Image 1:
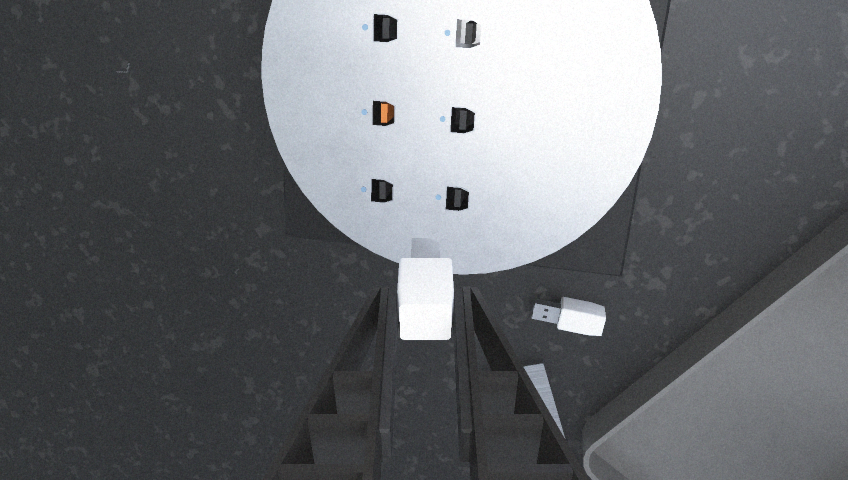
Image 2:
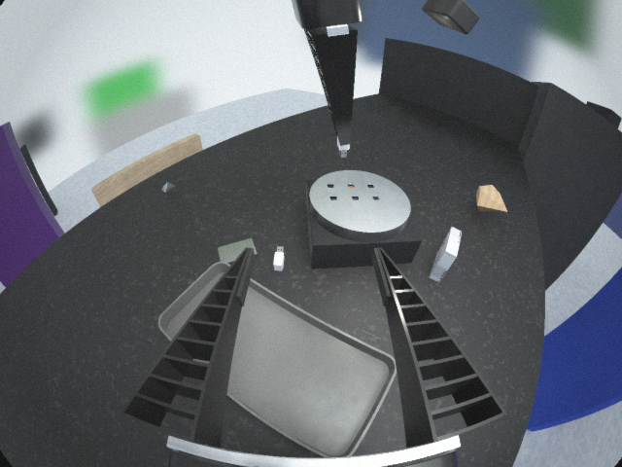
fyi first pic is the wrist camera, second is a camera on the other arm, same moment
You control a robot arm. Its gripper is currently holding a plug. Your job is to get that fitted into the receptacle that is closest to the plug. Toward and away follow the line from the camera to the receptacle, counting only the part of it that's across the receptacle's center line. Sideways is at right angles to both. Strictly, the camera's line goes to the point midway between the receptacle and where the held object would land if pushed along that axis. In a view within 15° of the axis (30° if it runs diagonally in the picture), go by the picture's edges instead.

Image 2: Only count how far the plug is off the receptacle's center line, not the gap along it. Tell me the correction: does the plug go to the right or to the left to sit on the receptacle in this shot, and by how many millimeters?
To the left, 5.6 millimeters
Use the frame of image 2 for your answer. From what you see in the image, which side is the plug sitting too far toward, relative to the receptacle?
The right
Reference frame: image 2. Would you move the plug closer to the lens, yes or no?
Yes
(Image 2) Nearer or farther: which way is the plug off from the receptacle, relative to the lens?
Farther
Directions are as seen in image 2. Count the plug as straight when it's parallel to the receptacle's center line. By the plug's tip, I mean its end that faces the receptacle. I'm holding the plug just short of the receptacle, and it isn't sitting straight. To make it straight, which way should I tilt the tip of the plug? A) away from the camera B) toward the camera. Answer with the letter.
B
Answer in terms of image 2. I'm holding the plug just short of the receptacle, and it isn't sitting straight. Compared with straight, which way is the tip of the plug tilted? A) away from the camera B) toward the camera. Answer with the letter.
A
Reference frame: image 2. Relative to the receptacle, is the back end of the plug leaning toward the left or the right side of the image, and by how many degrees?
Toward the left side, 4 degrees
